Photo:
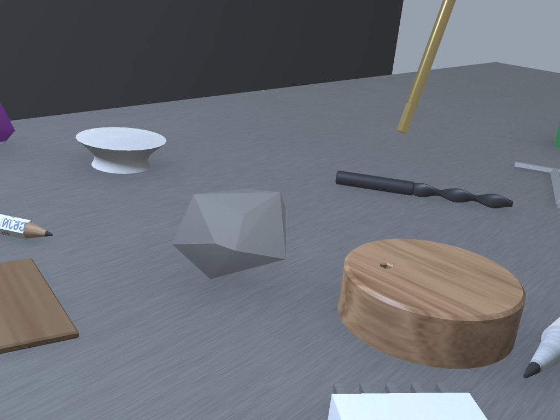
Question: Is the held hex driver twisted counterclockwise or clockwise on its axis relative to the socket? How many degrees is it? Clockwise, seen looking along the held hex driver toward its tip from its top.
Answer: Hard to tell from this view: somewhere between 22° clockwise and 17° counterclockwise. A closer look or another angle would help.
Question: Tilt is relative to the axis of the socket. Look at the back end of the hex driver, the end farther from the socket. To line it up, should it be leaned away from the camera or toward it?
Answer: Toward it
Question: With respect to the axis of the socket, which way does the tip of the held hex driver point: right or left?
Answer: left
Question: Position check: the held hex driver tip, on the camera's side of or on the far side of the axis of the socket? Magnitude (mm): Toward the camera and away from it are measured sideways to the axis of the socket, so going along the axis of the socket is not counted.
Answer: camera's side, 5 mm
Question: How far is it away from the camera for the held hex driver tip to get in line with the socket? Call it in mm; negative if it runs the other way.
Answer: 5
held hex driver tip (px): (401, 132)
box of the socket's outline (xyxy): [380, 263, 391, 268]
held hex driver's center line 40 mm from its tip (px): (442, 18)
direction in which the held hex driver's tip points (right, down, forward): [-0.33, 0.94, 0.06]
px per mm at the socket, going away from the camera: 1.1
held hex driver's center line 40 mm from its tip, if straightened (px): (421, 9)
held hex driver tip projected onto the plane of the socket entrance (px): (378, 269)
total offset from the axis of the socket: 5 mm
